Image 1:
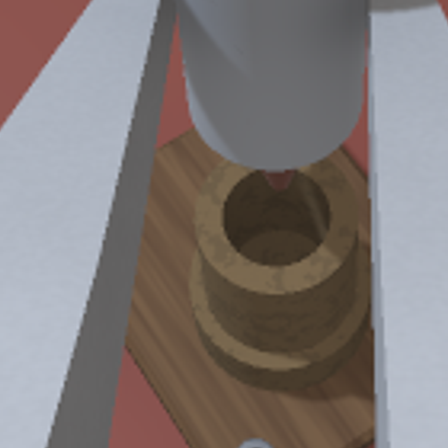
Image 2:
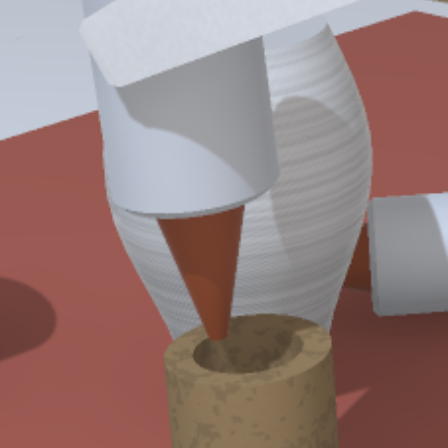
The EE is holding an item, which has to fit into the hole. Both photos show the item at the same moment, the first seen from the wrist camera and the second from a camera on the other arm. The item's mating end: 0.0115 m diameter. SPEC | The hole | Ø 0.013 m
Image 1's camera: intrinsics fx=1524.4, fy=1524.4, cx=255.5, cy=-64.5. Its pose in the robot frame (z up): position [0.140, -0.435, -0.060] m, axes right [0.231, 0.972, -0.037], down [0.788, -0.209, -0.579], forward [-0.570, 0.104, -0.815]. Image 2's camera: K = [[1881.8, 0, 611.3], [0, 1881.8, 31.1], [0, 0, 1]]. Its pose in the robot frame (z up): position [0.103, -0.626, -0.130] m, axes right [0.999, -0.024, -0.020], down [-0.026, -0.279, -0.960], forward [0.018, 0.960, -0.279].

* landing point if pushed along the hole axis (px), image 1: (279, 186)
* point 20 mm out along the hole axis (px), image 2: (235, 191)
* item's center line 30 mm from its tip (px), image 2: (184, 97)
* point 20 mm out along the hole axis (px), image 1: (271, 136)
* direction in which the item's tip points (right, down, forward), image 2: [0.08, 0.96, 0.27]
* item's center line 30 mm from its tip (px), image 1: (272, 39)
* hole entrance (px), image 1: (276, 215)
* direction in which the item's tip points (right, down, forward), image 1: [0.04, 0.62, 0.78]
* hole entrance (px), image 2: (248, 349)

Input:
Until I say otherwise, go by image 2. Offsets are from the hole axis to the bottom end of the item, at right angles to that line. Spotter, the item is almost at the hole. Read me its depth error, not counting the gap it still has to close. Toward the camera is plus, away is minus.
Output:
-2.0 mm

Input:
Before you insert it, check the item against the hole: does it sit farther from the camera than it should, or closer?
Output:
Farther
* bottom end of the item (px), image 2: (218, 336)

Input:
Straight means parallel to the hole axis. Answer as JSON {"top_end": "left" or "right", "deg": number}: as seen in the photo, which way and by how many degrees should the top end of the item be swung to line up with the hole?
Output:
{"top_end": "right", "deg": 2.9}

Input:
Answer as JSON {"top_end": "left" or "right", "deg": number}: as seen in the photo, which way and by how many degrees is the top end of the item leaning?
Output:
{"top_end": "left", "deg": 2.9}

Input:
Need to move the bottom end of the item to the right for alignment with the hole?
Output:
yes

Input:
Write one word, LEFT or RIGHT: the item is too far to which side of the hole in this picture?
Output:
LEFT
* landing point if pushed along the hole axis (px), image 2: (219, 345)

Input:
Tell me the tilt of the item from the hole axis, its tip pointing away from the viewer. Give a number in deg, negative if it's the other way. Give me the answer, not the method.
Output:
-1.5
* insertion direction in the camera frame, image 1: [0.04, 0.58, 0.81]
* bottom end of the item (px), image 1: (279, 181)

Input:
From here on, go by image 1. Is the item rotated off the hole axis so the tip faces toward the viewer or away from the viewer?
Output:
toward
